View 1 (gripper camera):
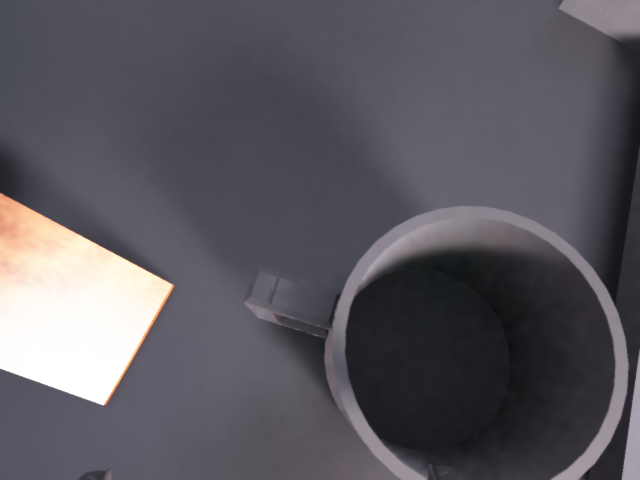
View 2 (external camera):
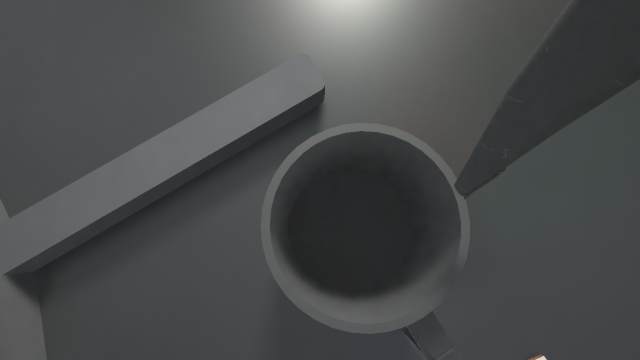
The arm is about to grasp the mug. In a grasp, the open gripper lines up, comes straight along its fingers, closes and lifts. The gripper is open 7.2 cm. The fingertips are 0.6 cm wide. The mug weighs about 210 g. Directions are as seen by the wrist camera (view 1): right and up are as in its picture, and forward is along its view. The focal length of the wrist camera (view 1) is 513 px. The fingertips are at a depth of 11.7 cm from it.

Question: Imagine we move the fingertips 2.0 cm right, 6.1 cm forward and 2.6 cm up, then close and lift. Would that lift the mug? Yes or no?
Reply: Yes
